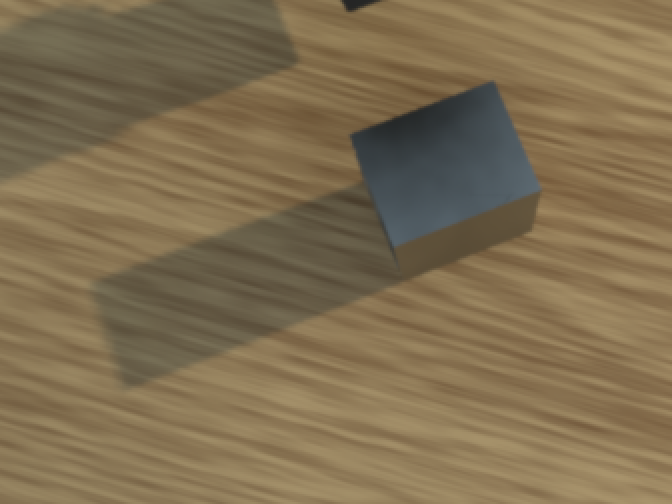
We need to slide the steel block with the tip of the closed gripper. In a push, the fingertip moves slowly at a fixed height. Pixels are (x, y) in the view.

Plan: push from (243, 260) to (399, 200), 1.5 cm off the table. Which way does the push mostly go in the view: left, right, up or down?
right

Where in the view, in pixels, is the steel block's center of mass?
(446, 186)

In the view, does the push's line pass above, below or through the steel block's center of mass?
Through it

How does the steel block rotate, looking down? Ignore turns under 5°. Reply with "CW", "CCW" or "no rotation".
no rotation
